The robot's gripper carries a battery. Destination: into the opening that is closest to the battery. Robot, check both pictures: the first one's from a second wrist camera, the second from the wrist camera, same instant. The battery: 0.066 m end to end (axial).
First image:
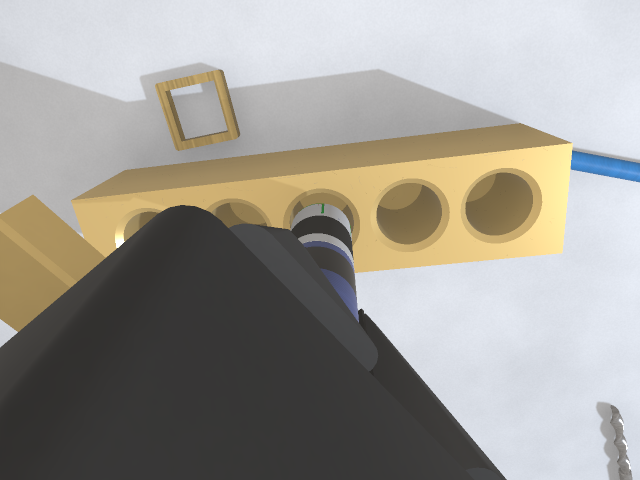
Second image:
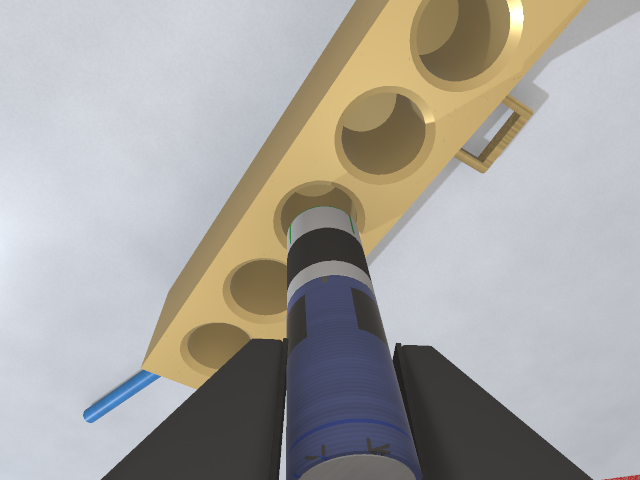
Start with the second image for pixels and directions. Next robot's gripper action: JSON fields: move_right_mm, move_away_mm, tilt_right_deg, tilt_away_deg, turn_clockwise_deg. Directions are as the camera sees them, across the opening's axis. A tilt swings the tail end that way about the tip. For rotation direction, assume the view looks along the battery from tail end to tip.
{"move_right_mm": -0.4, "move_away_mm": -0.5, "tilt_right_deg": 0, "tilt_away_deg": 0, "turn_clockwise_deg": 0}
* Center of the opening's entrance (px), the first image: [321, 225]
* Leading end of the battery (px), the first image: [320, 231]
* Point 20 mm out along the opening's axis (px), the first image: [319, 251]
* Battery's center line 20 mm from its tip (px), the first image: [318, 259]
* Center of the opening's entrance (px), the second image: [319, 222]
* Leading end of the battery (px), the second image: [322, 236]
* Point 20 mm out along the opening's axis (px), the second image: [324, 265]
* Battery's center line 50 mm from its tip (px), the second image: [343, 398]
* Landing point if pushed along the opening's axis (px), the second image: [321, 224]
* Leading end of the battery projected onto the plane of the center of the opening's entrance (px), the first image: [321, 223]
